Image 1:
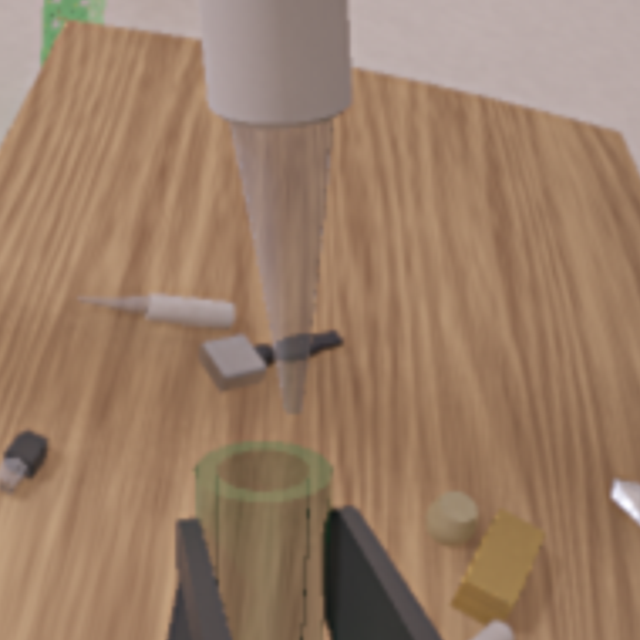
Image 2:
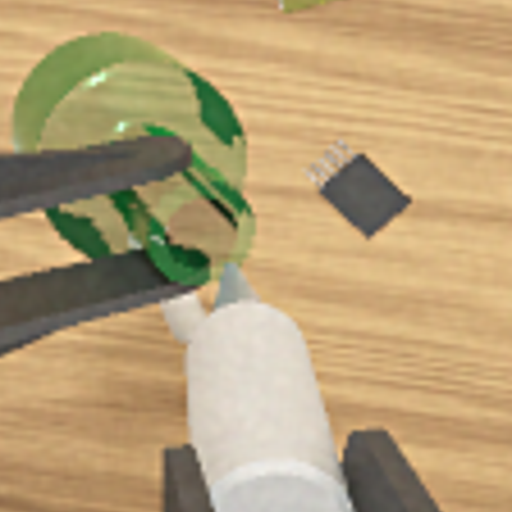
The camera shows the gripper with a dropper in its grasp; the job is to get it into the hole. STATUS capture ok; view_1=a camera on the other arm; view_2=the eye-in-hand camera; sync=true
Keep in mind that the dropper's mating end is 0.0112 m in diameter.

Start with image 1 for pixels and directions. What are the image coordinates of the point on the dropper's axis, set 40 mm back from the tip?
(280, 94)
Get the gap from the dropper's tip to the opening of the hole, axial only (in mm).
6.9 mm
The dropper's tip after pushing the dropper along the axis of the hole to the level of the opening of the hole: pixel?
(292, 460)
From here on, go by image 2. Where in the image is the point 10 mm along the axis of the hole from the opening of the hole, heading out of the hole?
(219, 253)
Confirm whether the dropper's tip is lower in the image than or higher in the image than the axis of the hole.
lower
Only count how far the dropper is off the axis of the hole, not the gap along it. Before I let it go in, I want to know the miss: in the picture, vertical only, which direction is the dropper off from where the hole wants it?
Down
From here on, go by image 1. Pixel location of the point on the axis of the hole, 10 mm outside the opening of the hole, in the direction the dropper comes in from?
(263, 394)
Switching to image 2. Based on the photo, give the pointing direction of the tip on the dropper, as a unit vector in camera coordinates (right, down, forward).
[0.13, -0.35, 0.93]
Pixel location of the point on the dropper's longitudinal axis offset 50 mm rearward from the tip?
(251, 391)
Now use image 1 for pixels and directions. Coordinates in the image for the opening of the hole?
(263, 469)
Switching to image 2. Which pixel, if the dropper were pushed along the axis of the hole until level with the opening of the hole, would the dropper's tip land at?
(218, 255)
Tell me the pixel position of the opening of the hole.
(201, 233)
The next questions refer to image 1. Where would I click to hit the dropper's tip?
(293, 409)
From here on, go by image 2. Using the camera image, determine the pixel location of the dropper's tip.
(230, 269)
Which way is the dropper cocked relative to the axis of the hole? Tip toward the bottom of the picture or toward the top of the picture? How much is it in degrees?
down, 1.5°
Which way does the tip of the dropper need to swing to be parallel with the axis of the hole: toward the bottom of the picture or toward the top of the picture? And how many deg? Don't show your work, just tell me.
up, 1.5°
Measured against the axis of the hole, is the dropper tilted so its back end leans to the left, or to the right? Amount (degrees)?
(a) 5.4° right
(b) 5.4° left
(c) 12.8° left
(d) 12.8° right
c
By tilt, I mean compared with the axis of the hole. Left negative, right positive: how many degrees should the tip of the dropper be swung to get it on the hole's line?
-12.8°
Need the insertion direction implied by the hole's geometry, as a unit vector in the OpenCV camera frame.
[-0.09, -0.38, 0.92]
